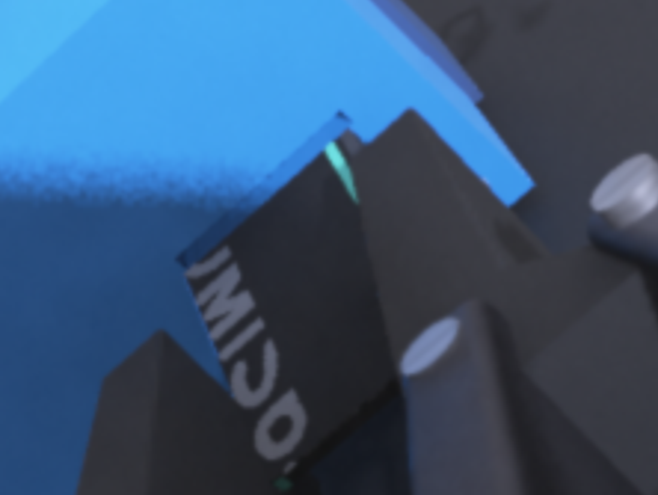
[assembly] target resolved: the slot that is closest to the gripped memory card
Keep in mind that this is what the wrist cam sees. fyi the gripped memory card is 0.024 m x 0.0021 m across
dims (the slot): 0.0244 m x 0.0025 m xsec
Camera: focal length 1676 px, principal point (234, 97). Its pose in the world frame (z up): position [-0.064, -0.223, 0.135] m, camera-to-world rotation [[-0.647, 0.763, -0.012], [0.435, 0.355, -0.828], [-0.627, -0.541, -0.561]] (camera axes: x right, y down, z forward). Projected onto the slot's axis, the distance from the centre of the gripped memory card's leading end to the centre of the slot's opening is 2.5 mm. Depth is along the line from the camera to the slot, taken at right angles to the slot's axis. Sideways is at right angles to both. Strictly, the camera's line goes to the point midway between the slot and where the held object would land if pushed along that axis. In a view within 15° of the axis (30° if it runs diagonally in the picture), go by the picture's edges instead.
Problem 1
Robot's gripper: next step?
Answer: It's lined up and straight, so slide it straight in.
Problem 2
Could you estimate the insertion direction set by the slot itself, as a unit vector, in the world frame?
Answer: [-0.23, -0.97, 0.00]
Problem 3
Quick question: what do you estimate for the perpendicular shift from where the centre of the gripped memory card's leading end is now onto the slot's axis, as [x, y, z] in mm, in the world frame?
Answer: [-0.1, 0.0, 0.1]
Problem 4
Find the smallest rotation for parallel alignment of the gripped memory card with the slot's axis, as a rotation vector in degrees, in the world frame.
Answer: [0, 0, 0]
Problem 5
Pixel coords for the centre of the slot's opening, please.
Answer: (263, 191)
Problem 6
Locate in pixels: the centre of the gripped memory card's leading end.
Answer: (270, 205)
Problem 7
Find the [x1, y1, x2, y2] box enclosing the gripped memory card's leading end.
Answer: [182, 125, 359, 283]
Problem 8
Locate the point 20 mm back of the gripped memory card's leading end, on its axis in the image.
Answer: (331, 323)
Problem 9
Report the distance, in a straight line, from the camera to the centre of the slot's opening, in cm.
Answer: 18.0 cm
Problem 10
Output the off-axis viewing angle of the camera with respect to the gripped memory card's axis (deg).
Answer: 40°
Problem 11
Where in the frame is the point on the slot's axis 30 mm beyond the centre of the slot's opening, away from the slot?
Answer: (357, 373)
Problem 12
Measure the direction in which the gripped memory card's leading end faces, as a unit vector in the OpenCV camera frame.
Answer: [-0.28, -0.52, 0.81]
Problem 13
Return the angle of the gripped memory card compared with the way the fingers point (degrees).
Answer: 24°
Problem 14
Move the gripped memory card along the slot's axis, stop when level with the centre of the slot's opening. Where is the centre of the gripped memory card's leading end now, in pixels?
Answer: (263, 192)
